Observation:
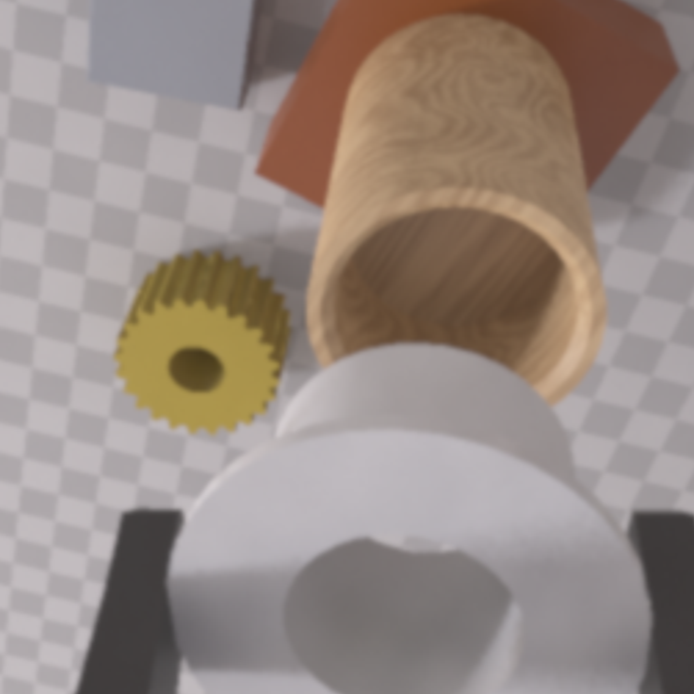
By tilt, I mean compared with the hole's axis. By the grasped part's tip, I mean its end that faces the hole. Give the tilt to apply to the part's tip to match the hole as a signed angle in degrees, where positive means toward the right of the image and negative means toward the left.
-3°
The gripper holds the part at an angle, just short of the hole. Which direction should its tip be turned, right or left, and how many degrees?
Left, 3 degrees
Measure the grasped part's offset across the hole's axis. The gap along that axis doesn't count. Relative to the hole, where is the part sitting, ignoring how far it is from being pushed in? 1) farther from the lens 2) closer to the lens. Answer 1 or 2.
2
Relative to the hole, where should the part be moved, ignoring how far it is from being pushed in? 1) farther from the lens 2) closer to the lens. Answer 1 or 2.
1
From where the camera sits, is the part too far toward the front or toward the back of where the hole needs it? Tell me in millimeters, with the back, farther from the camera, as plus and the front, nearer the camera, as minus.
-7.9 mm
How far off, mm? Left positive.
3.1 mm
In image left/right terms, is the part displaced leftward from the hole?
Yes
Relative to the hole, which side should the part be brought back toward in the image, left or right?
Right
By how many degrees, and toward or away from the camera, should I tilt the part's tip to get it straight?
5 degrees, toward the camera.
